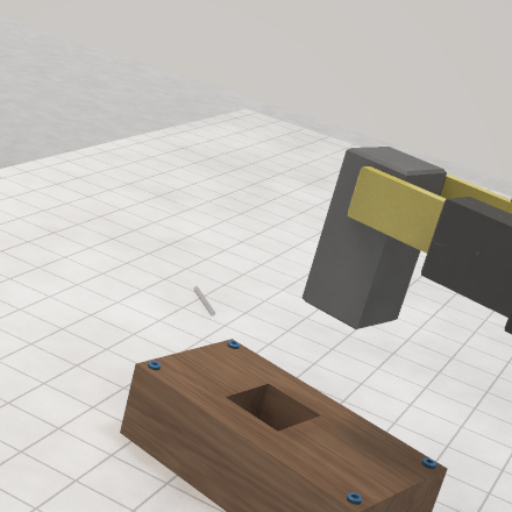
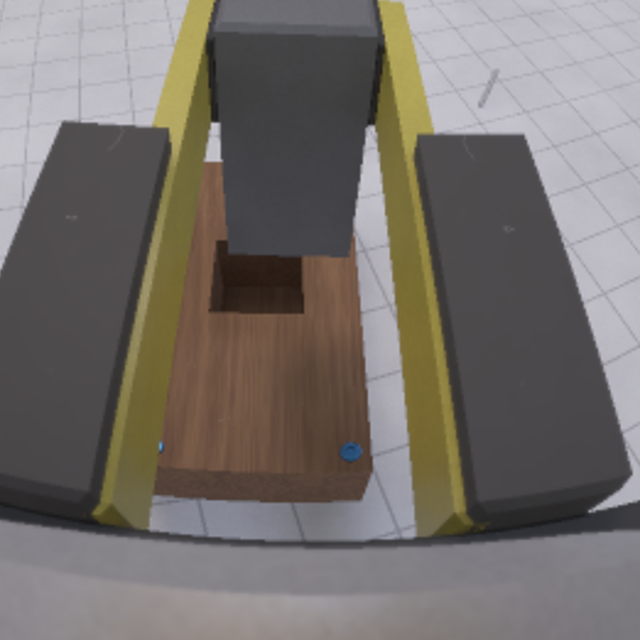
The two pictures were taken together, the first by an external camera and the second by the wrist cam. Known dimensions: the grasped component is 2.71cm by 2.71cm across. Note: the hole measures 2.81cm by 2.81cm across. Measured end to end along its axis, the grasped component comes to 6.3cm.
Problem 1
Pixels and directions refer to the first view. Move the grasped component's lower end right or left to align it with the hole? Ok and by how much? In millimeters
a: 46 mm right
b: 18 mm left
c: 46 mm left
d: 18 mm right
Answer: b
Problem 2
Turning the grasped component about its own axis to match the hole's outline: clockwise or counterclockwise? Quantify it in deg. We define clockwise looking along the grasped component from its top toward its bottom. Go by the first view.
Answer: counterclockwise, 1 degree
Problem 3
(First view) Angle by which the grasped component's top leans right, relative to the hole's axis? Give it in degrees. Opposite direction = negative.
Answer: 1
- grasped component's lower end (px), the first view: [348, 311]
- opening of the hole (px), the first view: [273, 406]
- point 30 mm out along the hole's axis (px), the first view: [291, 340]
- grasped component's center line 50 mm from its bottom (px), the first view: [387, 190]
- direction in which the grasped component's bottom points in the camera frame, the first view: [-0.22, 0.91, 0.36]
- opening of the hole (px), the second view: [257, 275]
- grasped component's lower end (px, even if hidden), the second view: [289, 214]
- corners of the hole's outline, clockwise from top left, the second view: [216, 239], [302, 241], [303, 314], [208, 312]
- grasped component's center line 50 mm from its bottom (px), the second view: [295, 43]
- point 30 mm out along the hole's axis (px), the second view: [253, 215]
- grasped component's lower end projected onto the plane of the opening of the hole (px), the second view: [290, 315]
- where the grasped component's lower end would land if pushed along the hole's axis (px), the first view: [316, 418]
